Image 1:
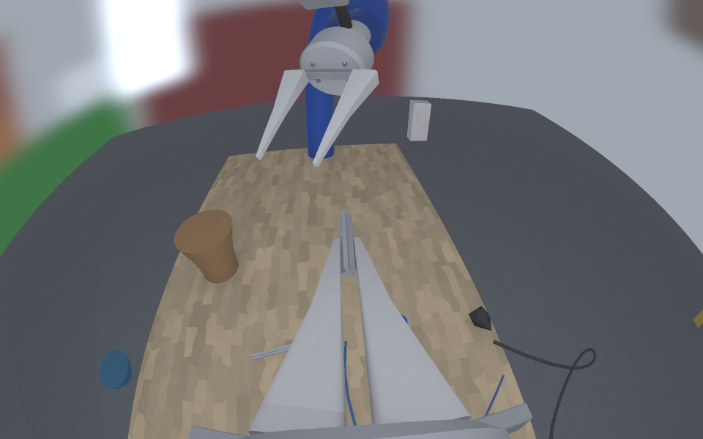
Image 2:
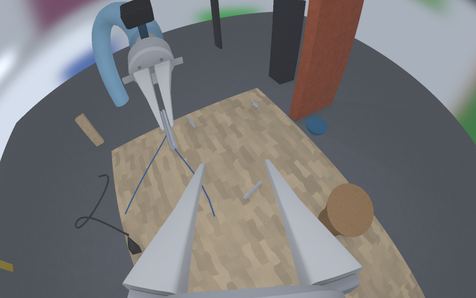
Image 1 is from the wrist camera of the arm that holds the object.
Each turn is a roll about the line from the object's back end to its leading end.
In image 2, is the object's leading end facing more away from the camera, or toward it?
toward

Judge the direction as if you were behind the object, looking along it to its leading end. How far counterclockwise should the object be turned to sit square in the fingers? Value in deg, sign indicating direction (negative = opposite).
-19

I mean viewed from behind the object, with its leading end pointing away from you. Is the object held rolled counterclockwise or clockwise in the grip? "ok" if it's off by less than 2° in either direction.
counterclockwise

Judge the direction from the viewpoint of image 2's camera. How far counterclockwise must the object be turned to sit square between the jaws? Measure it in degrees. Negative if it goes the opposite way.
19

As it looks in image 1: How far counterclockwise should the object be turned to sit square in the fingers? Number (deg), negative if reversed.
-19
